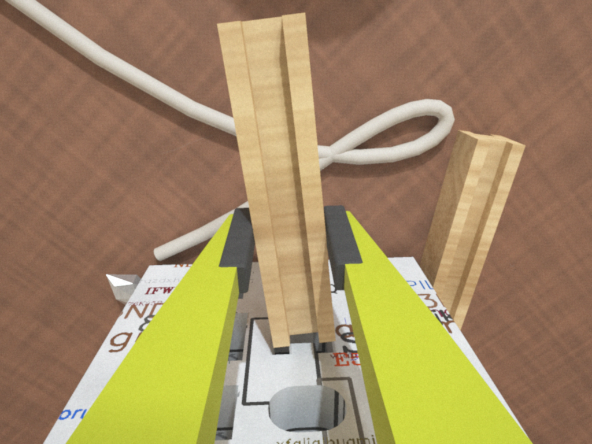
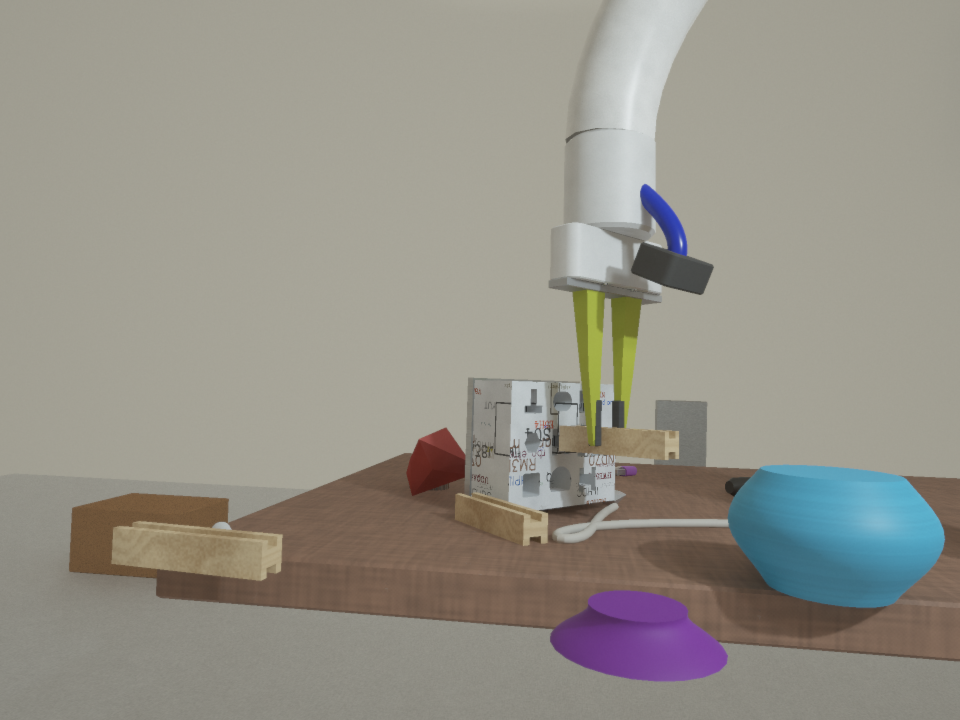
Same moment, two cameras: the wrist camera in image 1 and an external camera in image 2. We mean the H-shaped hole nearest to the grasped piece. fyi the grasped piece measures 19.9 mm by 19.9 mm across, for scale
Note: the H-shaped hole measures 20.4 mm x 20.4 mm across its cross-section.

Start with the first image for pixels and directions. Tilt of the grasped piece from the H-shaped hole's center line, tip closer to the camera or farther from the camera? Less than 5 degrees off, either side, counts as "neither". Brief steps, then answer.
If it were straight, the grasped piece would be seen about 53° from end-on
It's seen about 52° from end-on
Its back end leans 53 - 52 = 1° closer to the camera, so its tip points farther from the camera
So: neither
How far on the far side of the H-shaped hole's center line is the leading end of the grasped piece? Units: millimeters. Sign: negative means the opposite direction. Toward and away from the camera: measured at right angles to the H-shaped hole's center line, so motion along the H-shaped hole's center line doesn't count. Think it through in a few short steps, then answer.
The first image: tip at (303, 324), H-shaped hole at (301, 332)
The second image: tip at (566, 437), H-shaped hole at (561, 441)
Let g be the gap along the axis, d the offset away from the first image's camera, and s the offset to the right in the first image
s ≈ 0.7 mm
In the first image it looks 2.7 mm out along the axis: 0.79 g + 0.62 d = 2.7
In the second image it looks -3.5 mm across the axis (down is positive): 1.0 d + 0.07 s = -3.5
Solving: g = 6.2 mm, d = -3.5 mm
So: -3.5
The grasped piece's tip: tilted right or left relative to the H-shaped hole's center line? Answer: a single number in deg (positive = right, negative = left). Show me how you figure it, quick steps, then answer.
Tip at (303, 324)
50 mm back along its center line: (285, 185)
If it were straight, that would be at (301, 183)
The difference has a component of 16.6 px left
At about 3.45 px/mm, that's 16.6 / 3.45 = 4.8 mm
Its back end leans asin(4.8 / 50) = 6° that way, so its tip points right
So: 6
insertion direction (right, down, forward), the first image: [0.02, 0.92, 0.39]
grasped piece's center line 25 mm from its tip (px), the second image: (592, 439)
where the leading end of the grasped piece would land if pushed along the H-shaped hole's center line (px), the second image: (561, 437)
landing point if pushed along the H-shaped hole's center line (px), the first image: (303, 339)
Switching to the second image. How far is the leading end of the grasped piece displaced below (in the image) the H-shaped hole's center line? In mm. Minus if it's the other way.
-3.5
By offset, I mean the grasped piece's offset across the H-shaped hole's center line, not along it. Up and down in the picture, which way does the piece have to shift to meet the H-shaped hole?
Down
